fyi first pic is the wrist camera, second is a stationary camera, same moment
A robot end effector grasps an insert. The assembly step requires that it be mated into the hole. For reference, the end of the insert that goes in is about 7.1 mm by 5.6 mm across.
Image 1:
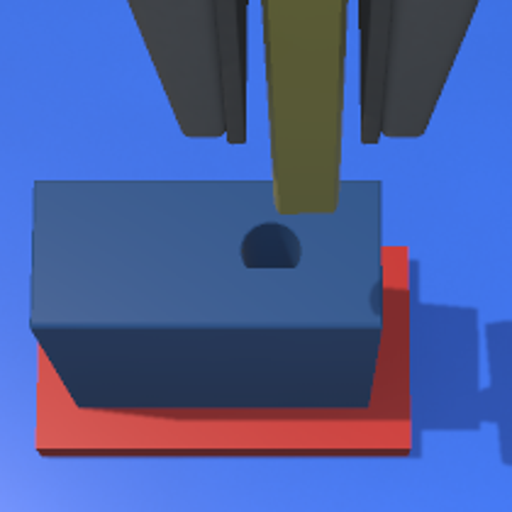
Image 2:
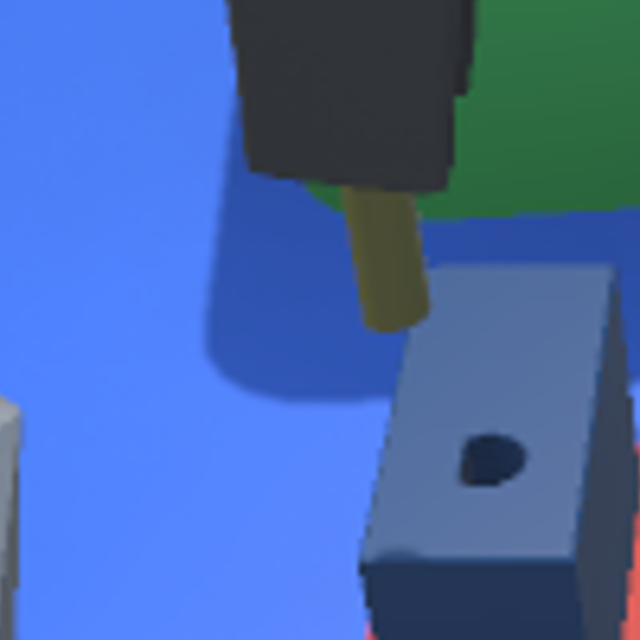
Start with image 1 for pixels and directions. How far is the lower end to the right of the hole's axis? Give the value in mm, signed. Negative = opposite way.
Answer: 4
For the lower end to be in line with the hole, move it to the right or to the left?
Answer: Left
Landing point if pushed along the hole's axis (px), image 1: (305,289)
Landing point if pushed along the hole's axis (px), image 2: (424,490)
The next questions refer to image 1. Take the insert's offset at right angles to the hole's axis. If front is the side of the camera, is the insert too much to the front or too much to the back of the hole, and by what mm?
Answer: Too much to the front, 5 mm.
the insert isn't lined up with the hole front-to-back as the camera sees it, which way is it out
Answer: forward, toward the camera
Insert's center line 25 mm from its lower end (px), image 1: (304,30)
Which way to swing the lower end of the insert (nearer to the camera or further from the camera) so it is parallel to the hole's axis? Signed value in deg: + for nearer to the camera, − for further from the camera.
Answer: -1
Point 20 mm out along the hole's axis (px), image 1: (265,160)
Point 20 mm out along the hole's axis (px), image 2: (459,294)
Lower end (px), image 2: (391,308)
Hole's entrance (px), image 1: (271,250)
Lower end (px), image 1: (306,196)
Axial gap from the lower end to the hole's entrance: 22 mm
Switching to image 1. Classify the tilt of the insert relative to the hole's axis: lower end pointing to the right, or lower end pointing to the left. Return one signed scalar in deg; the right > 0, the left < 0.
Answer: 0
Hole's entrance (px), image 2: (486,459)
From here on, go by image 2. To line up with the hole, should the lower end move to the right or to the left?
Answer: Right
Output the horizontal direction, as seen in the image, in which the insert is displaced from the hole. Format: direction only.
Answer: left
